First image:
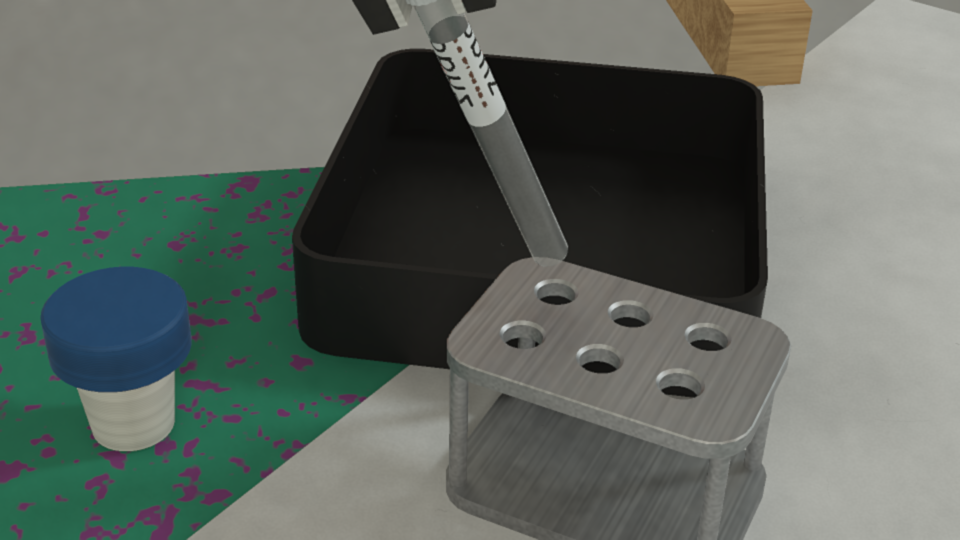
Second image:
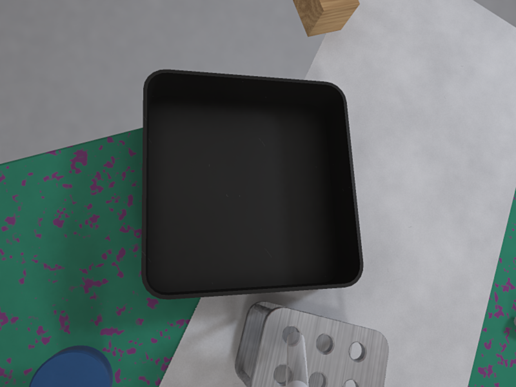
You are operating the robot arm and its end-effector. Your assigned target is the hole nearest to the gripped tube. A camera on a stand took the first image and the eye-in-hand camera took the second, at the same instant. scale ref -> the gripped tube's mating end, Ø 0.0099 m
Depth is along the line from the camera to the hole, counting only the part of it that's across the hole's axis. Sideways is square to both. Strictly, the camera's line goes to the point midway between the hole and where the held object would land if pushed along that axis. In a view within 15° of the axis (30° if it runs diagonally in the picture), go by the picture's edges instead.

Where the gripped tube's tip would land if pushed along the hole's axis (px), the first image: (549, 291)
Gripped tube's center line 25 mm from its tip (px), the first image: (521, 189)
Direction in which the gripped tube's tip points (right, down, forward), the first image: [0.34, 0.66, 0.67]
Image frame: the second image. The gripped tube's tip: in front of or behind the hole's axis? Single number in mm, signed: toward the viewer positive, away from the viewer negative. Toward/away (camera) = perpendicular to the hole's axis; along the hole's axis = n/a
+1.6
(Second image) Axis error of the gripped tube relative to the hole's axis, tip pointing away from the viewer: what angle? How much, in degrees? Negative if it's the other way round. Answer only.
+11
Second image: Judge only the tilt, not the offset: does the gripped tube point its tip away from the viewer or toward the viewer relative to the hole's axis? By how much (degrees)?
11° away
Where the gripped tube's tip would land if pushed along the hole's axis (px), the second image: (288, 336)
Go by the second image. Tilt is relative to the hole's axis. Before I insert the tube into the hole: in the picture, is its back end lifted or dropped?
Dropped
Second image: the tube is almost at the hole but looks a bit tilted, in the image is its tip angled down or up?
its tip is angled up.
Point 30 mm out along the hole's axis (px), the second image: (310, 344)
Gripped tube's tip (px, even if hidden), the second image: (295, 339)
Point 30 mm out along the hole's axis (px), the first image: (562, 198)
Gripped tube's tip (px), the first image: (551, 254)
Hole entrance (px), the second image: (291, 335)
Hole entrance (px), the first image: (556, 291)
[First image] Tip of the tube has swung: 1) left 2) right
2
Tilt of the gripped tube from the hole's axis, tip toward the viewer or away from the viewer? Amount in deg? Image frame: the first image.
12° away
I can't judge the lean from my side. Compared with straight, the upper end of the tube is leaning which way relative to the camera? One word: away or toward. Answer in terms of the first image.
toward
